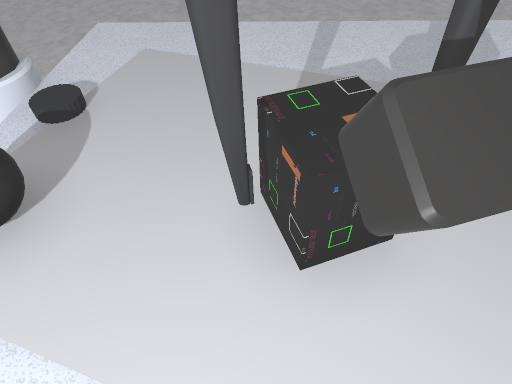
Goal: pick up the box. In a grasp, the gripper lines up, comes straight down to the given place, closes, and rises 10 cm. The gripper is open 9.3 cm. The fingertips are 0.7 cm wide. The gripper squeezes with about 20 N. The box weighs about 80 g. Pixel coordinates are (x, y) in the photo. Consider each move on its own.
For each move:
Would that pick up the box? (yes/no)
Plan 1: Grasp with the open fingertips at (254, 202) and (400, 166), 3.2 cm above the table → yes
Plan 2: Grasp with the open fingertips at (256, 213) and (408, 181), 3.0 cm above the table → yes
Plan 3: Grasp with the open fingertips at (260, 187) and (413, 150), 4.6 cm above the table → yes
